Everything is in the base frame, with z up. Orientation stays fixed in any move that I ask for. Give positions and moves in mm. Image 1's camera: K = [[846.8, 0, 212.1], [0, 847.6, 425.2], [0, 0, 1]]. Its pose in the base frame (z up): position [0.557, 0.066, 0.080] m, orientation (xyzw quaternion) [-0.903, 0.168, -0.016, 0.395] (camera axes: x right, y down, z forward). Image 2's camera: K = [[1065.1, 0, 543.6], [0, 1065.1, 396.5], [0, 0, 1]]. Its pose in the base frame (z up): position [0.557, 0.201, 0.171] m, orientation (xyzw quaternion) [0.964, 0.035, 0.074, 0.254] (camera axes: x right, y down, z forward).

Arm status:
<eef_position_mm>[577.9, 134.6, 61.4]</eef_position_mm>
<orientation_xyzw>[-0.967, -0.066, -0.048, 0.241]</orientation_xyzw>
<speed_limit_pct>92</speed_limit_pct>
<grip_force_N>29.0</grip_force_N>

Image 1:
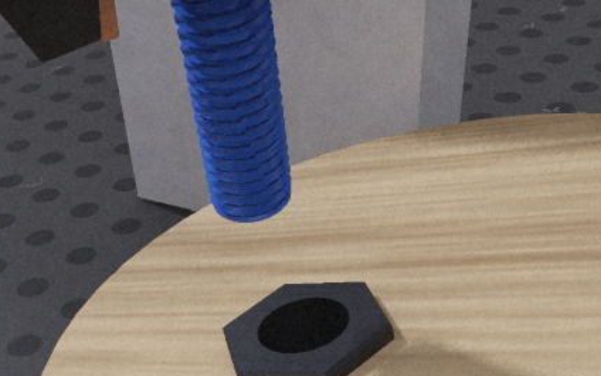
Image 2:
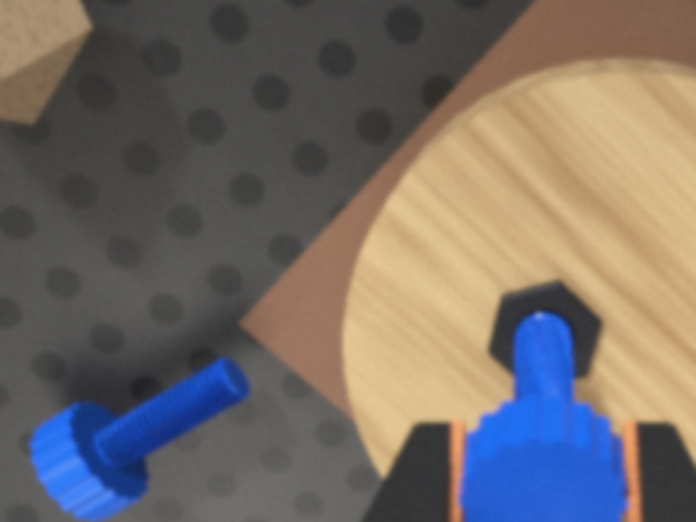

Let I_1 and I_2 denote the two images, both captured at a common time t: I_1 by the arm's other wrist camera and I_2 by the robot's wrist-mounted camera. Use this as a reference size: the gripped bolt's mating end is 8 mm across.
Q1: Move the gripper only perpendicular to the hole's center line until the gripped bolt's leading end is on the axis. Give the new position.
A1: [578.5, 129.8, 62.0]
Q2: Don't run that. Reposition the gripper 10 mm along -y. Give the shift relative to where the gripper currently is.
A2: [0.0, -10.0, 0.0]
